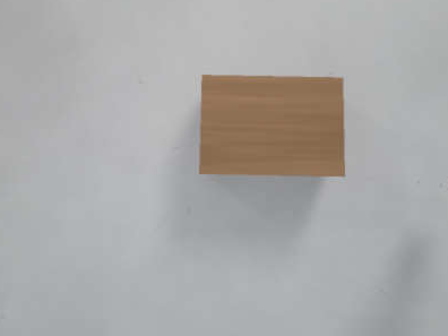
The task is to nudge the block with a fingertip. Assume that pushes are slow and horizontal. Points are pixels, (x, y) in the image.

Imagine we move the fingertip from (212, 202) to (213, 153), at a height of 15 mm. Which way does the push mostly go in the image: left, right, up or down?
up

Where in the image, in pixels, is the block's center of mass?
(268, 128)

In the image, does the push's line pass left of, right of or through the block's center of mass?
Left of it

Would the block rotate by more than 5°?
Yes
